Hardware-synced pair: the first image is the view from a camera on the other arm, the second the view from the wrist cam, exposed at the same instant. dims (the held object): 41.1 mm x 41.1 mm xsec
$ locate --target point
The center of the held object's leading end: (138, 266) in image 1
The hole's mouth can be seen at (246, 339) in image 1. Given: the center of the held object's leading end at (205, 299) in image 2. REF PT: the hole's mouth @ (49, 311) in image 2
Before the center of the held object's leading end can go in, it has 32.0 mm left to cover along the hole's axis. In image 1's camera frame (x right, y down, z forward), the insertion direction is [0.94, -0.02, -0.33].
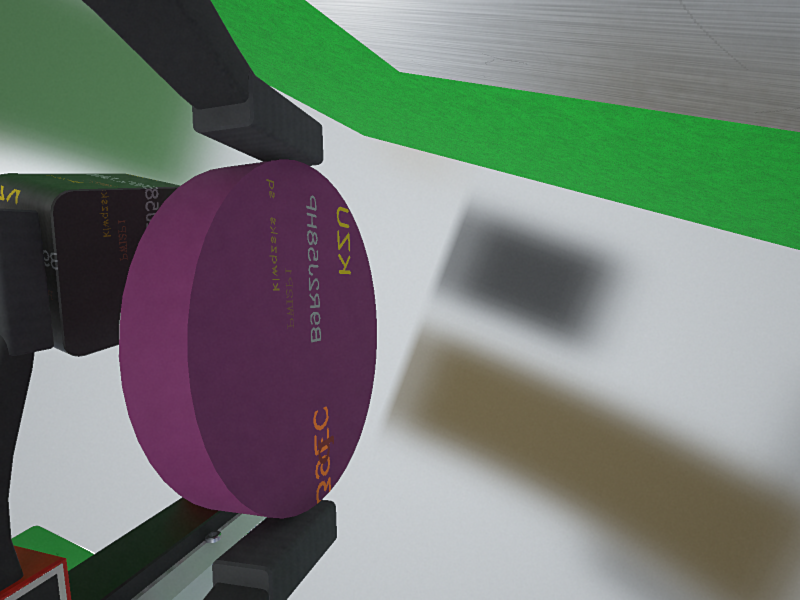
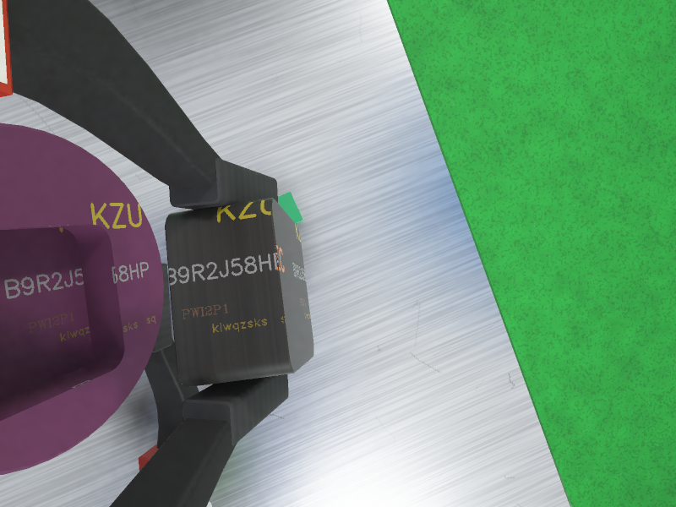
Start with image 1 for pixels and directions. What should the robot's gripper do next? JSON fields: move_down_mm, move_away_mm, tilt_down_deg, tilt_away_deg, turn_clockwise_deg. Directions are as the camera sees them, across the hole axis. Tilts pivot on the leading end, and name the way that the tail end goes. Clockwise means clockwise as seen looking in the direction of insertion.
{"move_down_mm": 19.3, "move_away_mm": 1.6, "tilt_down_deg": 15, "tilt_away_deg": -4, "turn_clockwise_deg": -12}

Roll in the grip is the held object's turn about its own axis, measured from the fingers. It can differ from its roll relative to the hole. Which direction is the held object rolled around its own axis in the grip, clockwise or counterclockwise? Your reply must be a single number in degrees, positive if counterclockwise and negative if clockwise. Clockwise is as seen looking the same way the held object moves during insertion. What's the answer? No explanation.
-8.0
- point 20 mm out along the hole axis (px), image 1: (181, 339)
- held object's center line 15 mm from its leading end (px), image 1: (100, 254)
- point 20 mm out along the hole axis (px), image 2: (112, 311)
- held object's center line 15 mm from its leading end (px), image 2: (259, 292)
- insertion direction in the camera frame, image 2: [-0.95, 0.04, 0.31]
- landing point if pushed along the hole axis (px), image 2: (112, 301)
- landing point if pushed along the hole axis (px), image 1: (239, 260)

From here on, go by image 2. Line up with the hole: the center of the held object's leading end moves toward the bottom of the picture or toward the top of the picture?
down

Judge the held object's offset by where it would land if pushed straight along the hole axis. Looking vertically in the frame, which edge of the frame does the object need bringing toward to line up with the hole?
The bottom edge

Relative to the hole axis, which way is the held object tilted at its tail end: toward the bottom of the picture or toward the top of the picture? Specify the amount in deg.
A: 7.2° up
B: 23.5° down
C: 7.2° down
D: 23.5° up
A

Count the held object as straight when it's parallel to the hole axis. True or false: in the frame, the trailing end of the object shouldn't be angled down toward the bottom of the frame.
False
